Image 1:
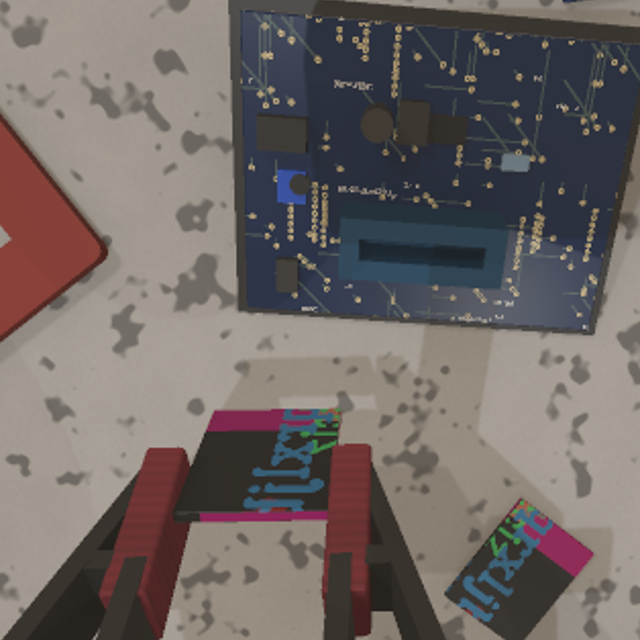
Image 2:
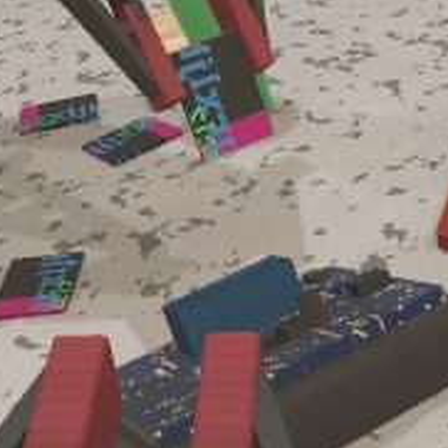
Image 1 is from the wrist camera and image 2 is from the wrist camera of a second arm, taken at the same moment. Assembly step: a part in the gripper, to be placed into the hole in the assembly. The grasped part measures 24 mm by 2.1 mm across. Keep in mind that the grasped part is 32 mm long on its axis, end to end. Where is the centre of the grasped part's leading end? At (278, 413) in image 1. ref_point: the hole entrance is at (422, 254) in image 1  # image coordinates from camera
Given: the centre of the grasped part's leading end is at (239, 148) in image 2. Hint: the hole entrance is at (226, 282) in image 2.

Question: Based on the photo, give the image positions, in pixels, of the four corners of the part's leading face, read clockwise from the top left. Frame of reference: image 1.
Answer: (214, 409), (340, 407), (341, 417), (215, 419)

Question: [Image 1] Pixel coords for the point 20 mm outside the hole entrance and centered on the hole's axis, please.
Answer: (426, 288)

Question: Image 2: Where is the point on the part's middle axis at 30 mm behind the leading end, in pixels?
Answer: (203, 48)

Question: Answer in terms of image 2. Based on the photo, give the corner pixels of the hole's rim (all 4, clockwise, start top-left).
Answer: (180, 301), (264, 262), (271, 263), (186, 303)

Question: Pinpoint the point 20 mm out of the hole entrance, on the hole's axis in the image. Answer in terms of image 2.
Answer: (200, 213)

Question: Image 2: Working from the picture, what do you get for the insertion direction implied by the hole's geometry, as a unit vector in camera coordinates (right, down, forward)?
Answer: [0.31, 0.91, 0.28]

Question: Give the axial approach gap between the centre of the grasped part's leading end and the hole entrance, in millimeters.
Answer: 28.6 mm

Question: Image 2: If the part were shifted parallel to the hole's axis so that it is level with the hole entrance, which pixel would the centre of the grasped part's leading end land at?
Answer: (272, 238)

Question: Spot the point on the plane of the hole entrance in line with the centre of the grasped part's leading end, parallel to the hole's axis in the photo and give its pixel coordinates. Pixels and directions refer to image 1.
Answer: (294, 350)

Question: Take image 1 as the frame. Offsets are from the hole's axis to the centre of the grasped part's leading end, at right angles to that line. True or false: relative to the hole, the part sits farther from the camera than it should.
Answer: True

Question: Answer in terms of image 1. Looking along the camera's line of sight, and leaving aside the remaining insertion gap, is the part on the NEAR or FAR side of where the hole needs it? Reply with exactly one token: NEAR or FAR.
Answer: FAR

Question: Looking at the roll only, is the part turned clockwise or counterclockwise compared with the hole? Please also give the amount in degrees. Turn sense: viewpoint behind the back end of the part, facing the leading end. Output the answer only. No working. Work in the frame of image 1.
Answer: Counterclockwise, 5°

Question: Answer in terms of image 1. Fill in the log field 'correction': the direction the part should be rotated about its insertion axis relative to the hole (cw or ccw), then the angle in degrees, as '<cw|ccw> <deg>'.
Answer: cw 5

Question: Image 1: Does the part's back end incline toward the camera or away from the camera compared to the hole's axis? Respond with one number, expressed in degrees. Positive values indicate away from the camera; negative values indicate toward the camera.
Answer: 0
